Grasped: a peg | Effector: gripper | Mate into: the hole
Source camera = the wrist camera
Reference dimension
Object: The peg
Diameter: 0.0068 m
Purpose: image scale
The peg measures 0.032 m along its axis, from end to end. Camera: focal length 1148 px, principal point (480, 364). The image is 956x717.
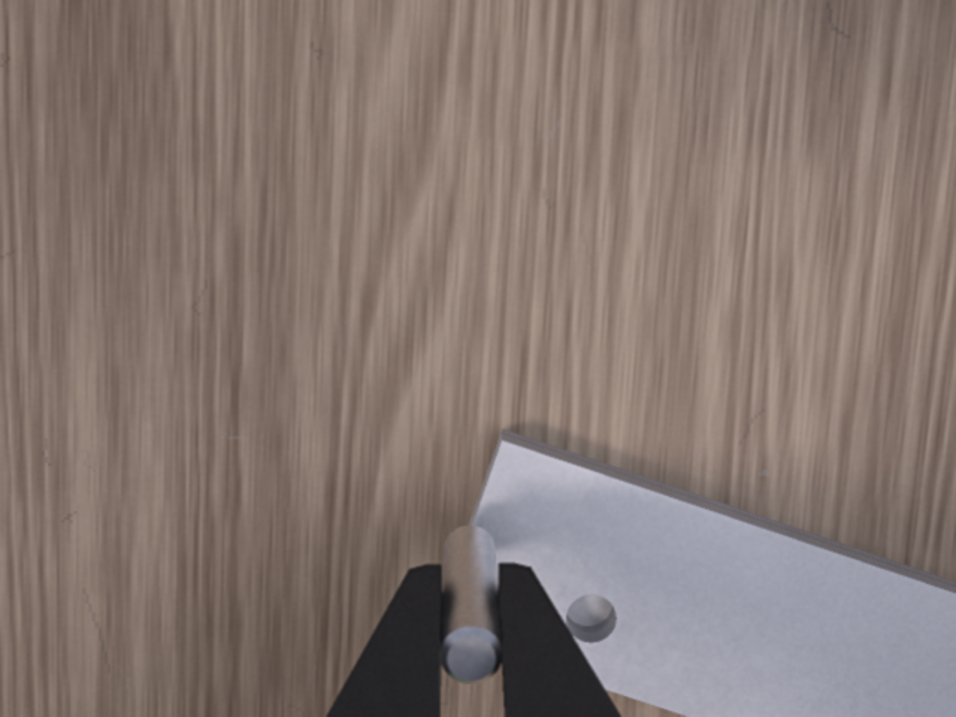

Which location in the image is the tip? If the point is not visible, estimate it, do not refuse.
(469, 547)
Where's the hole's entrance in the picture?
(591, 618)
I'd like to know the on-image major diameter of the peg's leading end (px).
39 px
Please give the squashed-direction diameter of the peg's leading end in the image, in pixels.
36 px
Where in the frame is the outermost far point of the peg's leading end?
(471, 565)
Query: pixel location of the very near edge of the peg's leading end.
(468, 528)
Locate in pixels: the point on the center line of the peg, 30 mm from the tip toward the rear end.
(471, 650)
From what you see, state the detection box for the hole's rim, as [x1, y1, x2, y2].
[566, 594, 616, 642]
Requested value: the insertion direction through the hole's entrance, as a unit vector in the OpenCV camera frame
[0.02, -0.15, 0.99]
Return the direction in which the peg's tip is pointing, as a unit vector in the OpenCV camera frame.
[-0.02, -0.22, 0.98]
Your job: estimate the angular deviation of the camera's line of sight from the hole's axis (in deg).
21 deg
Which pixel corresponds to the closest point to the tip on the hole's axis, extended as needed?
(594, 635)
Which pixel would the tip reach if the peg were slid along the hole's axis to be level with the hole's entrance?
(471, 533)
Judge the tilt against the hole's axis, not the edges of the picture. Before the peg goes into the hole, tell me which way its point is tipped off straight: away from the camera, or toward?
Toward
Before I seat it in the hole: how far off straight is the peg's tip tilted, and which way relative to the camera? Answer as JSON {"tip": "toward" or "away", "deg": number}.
{"tip": "toward", "deg": 4}
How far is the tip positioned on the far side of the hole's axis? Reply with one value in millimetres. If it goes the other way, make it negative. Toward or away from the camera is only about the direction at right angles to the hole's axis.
-13.6
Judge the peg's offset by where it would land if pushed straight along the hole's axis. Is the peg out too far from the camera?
No
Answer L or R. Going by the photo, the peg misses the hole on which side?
L
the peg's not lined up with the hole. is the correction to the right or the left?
to the right
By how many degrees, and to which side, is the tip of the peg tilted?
2° to the left
